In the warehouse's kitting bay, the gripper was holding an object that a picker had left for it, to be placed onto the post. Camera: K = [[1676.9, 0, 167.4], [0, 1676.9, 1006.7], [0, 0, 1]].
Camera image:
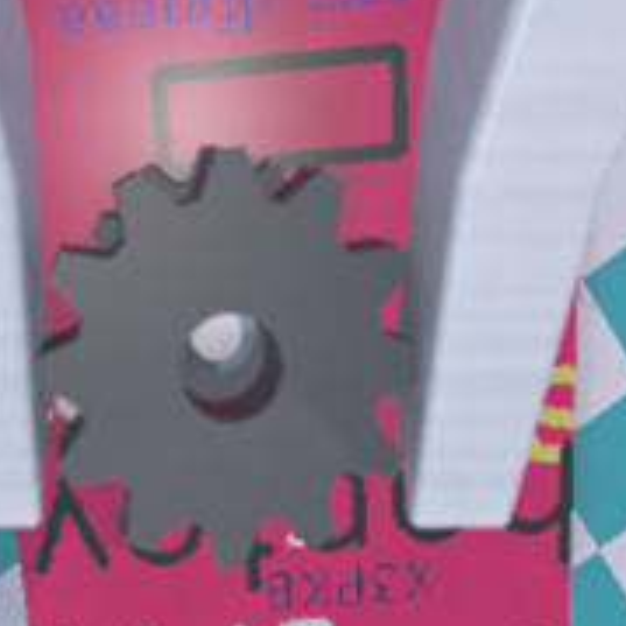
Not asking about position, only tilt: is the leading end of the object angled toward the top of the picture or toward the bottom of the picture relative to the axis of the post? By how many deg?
0.9° down
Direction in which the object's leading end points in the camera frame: [-0.05, -0.45, 0.89]
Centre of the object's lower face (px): (217, 350)
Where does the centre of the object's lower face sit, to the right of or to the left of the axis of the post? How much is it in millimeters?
0.2 mm left
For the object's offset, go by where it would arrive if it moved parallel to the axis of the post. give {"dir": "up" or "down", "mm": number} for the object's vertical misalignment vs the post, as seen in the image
{"dir": "up", "mm": 0.7}
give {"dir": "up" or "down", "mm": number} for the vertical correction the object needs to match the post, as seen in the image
{"dir": "down", "mm": 0.7}
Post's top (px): (216, 333)
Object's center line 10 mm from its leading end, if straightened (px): (220, 367)
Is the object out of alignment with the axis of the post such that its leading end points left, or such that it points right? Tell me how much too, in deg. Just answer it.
3.4° left
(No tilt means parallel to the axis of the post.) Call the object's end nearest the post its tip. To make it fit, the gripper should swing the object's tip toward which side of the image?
Right
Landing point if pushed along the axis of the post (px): (214, 325)
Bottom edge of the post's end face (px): (216, 360)
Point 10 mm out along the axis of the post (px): (218, 347)
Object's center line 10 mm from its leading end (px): (228, 364)
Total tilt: 3.5°
